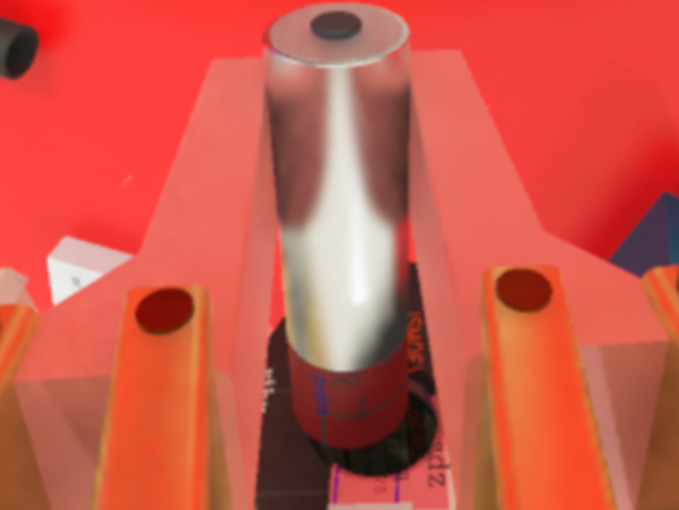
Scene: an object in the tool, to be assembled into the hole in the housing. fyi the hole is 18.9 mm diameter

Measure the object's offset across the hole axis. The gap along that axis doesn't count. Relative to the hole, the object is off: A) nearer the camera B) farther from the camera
B
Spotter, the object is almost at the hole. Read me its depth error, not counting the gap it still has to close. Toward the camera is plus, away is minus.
-3 mm
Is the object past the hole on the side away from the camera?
Yes
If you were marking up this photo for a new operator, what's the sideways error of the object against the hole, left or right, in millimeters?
Left, 4 mm
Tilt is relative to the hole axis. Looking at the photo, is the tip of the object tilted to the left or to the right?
To the left.
